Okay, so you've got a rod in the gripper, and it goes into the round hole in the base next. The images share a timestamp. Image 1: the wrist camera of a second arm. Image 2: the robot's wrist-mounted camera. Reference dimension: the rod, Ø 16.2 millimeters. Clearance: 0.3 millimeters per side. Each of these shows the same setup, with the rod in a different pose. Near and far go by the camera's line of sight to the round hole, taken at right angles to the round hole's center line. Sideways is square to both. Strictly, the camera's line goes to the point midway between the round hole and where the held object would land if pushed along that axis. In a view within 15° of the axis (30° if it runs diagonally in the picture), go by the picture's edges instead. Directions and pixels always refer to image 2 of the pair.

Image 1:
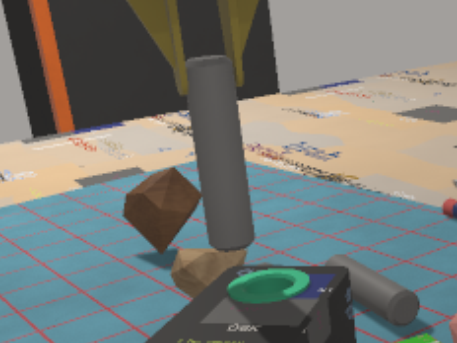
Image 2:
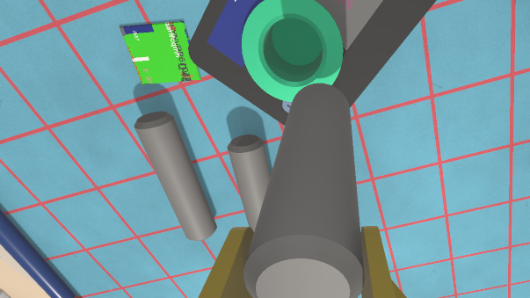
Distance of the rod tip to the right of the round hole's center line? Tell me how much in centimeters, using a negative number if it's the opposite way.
1.05
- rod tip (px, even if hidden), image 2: [320, 110]
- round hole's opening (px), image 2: [292, 52]

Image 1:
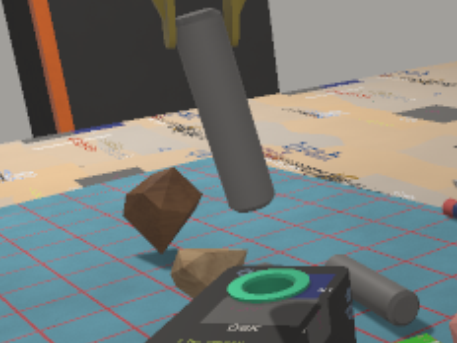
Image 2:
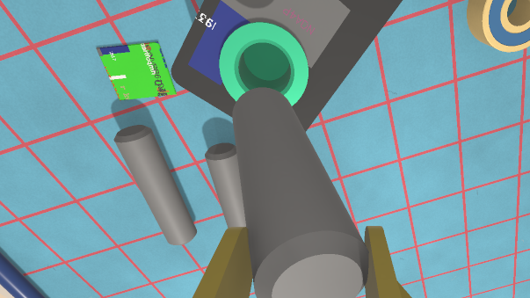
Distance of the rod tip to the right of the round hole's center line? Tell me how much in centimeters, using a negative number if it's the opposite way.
0.14
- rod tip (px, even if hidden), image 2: [262, 115]
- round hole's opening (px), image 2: [264, 71]

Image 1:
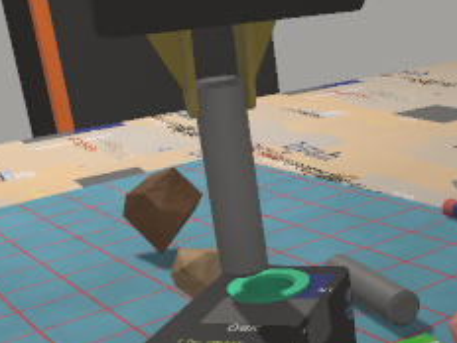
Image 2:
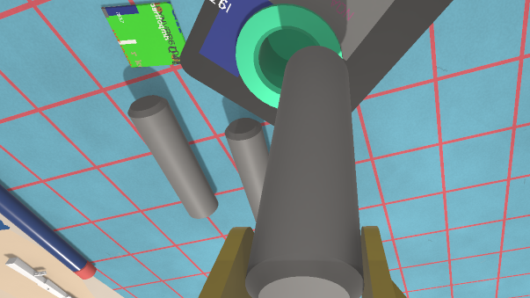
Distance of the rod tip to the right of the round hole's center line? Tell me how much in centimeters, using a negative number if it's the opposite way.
0.73
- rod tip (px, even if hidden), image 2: [316, 74]
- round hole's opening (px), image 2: [289, 63]

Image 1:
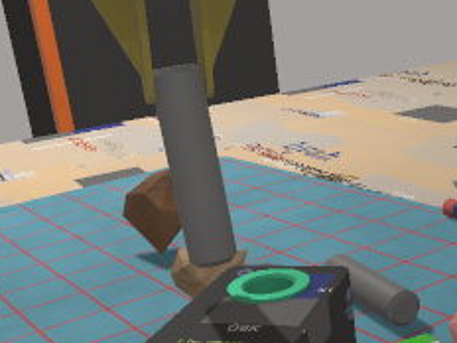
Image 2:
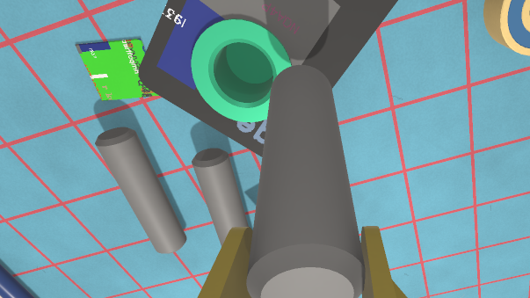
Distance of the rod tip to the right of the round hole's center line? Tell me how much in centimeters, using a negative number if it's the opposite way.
1.63
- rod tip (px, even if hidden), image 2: [301, 93]
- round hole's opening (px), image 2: [243, 75]

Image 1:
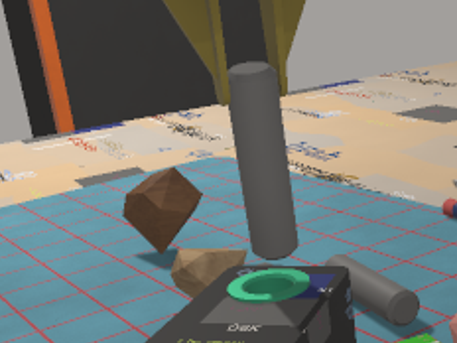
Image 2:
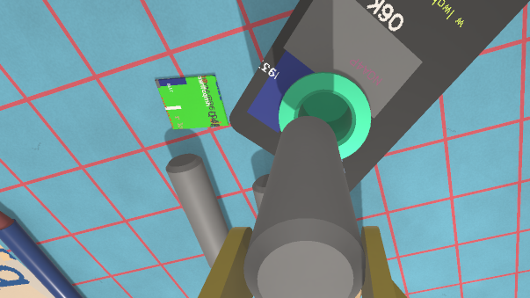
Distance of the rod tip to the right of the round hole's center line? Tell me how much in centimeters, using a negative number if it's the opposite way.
-0.44
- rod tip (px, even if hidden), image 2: [308, 142]
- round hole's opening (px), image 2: [325, 120]
